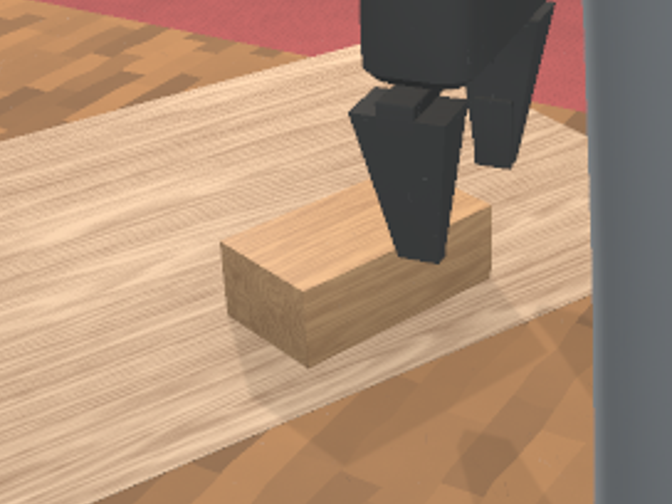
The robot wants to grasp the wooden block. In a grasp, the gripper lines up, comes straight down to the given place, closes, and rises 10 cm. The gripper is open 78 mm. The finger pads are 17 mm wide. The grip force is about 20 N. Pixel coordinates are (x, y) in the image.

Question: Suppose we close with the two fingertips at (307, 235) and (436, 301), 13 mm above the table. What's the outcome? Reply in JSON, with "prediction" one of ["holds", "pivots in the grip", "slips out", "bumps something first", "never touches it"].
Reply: {"prediction": "holds"}
